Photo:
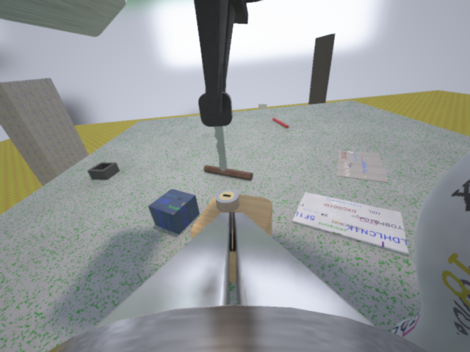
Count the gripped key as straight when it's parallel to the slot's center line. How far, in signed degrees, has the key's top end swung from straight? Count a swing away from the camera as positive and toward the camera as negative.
-4°
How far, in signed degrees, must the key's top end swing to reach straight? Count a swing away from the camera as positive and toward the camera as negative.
+4°
